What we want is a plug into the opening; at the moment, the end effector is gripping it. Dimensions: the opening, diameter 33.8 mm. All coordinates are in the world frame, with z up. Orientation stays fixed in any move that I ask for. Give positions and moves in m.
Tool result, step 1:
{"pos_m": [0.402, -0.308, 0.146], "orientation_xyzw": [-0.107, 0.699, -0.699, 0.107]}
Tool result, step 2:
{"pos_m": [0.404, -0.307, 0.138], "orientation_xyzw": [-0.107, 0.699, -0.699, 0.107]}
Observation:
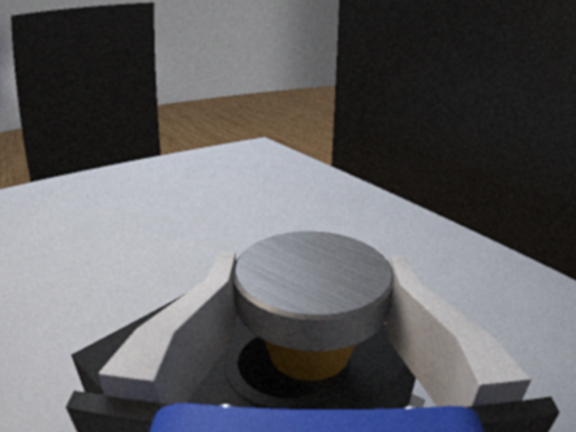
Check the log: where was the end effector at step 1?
[0.402, -0.308, 0.146]
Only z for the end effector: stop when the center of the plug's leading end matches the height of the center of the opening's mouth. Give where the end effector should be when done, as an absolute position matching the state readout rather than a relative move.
[0.404, -0.307, 0.132]
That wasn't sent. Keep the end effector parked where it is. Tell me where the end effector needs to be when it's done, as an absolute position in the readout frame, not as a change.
[0.404, -0.307, 0.138]
